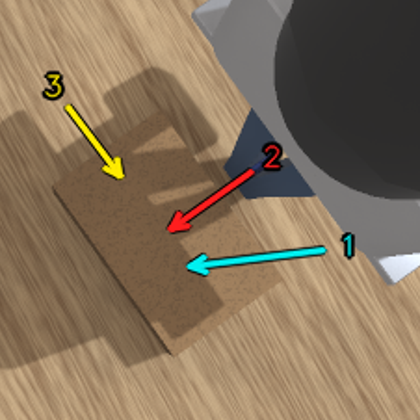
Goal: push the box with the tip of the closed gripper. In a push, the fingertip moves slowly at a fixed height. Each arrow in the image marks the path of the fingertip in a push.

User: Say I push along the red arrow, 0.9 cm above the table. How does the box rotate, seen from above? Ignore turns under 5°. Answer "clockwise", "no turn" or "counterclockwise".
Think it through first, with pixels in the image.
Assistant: The push goes from (251, 172) to (171, 228).
In the image, it goes mostly left.
The center of mass is at (163, 234).
The push's line passes through the center of mass.
Pushing left, through the center of mass, slides it with almost no turn.
Answer: no turn
